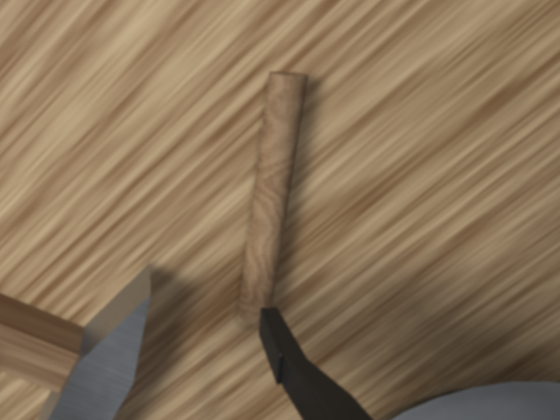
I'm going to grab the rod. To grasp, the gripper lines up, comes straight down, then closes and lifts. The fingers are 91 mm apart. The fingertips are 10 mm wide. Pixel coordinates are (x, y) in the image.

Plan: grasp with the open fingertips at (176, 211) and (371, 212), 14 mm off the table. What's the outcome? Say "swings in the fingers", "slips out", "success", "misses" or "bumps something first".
slips out
